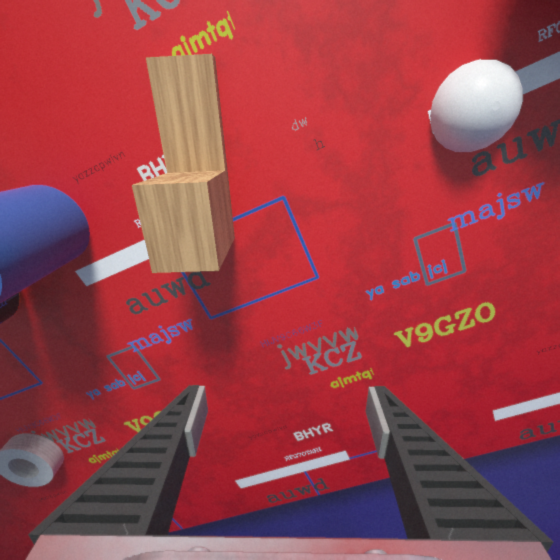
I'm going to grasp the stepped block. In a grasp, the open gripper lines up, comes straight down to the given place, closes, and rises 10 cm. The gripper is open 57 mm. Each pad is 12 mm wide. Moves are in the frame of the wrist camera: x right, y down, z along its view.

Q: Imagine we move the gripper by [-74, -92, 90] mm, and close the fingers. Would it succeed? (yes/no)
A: no
